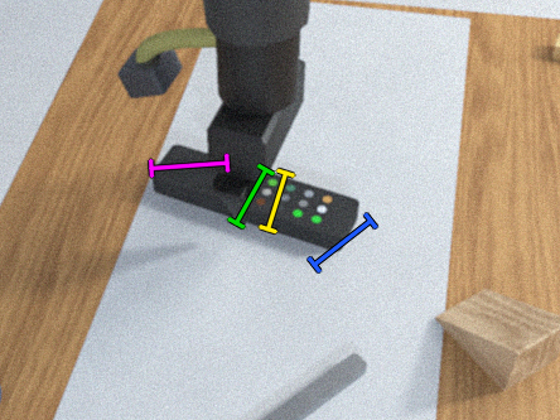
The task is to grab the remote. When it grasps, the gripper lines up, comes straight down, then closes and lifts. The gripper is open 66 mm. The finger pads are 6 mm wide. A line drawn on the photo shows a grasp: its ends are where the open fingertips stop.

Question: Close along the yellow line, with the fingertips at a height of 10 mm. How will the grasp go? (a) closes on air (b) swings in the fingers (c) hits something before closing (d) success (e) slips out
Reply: d
